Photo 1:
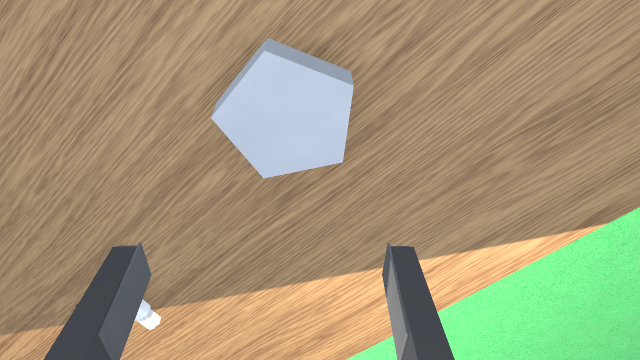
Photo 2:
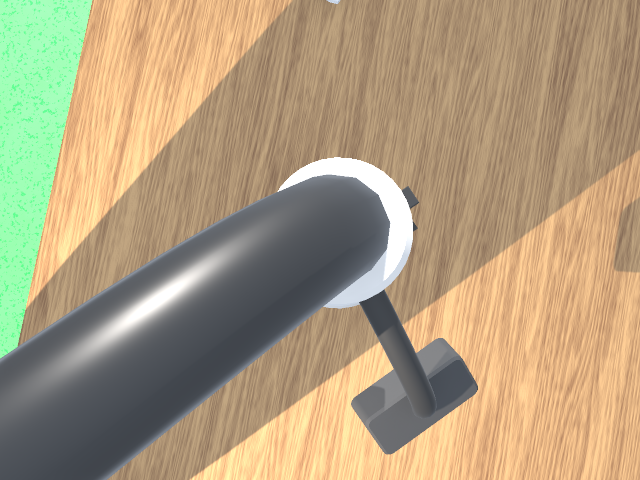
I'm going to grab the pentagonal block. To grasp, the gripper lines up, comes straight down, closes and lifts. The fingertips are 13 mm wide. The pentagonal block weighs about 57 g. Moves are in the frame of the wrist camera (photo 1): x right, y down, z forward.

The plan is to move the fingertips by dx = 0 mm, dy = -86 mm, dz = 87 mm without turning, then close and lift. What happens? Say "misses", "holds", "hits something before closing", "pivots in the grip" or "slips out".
slips out

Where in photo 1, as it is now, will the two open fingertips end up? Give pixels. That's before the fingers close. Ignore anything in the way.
(223, 41) and (356, 43)

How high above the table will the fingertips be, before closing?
10 mm

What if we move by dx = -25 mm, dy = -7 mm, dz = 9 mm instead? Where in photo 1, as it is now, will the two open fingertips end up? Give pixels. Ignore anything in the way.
(70, 227) and (293, 227)

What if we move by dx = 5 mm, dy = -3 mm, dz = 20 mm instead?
(188, 237) and (390, 237)
